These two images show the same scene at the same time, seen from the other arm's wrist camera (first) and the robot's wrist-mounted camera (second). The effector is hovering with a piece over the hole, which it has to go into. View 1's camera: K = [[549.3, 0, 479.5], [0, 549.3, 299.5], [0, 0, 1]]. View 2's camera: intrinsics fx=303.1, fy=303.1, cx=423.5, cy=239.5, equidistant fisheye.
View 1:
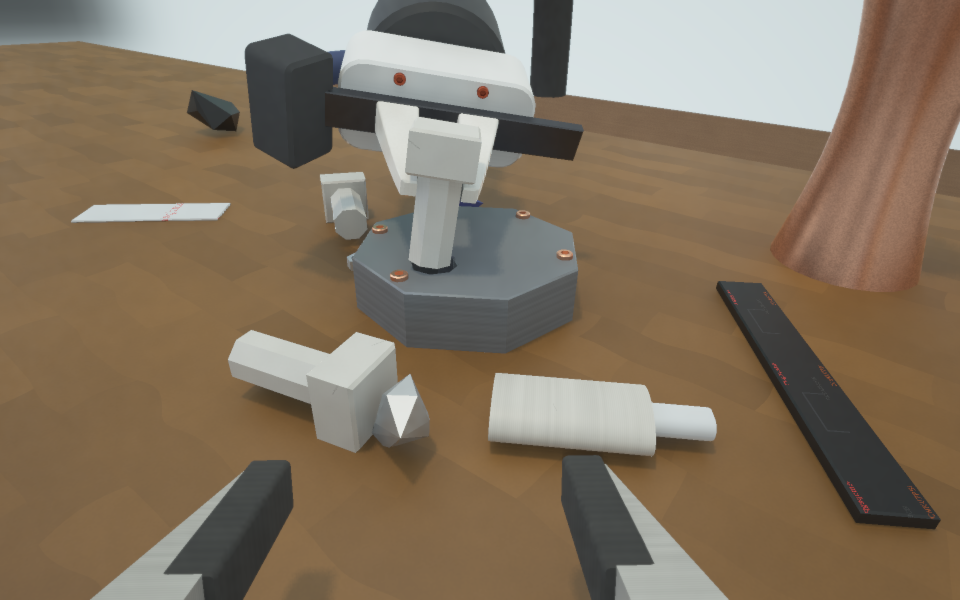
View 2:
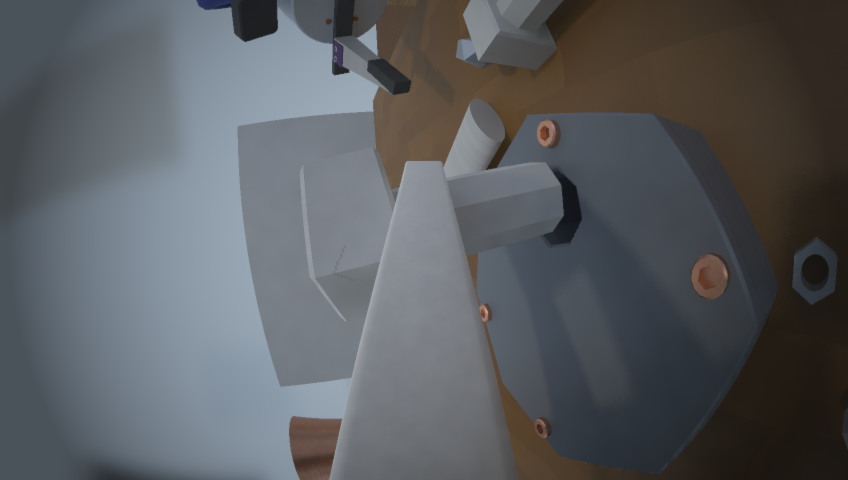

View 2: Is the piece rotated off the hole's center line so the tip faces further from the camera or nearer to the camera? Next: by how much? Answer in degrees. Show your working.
If it were straight, the piece would be seen about 51° from end-on
It's seen about 56° from end-on
Its back end leans 56 - 51 = 5° further from the camera, so its tip points nearer to the camera
Answer: Nearer, 5°

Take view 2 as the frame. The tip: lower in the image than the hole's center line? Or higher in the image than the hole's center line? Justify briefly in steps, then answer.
Tip at [541, 196], hole at [553, 209]
Gap along the axis ≈ 3.0 mm
Pushed straight in, it lands at [550, 195]
Its miss has a component of 13.4 px toward the top of the picture
Scale that way ≈ 4.26 px/mm
Offset = 13.4 / 4.26 = 3.1 mm
Answer: Higher

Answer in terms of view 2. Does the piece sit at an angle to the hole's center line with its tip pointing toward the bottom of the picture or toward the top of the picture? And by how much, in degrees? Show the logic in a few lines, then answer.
Tip at [541, 196]
30 mm back along its center line: [415, 225]
If it were straight, that would be at [415, 206]
The difference has a component of 19.2 px toward the bottom of the picture
At about 5.13 px/mm, that's 19.2 / 5.13 = 3.7 mm
Its back end leans asin(3.7 / 30) = 7° that way, so its tip points toward the top of the picture
Answer: Up, 7°

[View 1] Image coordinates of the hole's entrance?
[434, 263]

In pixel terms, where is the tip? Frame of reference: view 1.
[429, 259]

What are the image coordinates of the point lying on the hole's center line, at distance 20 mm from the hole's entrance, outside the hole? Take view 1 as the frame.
[433, 214]

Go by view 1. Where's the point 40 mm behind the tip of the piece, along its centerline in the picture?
[443, 155]

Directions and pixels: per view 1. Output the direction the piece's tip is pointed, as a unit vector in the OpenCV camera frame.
[-0.16, 0.88, 0.45]

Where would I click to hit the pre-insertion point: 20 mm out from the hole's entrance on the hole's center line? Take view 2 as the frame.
[478, 216]

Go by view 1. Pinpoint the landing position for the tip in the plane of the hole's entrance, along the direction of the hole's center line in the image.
[430, 266]

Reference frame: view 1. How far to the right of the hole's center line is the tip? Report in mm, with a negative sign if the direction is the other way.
-1.7

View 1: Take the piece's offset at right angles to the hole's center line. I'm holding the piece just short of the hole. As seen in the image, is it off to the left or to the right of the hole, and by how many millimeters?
To the left, 1.7 mm

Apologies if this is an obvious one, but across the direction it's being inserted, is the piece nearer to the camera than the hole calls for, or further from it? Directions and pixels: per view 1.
nearer

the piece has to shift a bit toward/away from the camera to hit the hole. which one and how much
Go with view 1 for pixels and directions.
away, 2.7 mm

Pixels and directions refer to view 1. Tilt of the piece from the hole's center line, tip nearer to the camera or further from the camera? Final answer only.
Nearer

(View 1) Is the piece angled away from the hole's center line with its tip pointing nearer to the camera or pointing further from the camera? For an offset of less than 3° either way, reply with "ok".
ok
